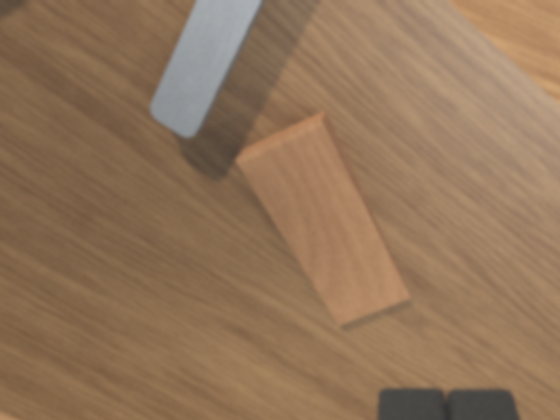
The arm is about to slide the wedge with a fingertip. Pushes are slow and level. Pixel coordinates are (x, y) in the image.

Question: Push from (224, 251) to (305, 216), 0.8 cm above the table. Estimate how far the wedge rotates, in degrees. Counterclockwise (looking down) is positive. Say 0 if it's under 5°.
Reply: 0
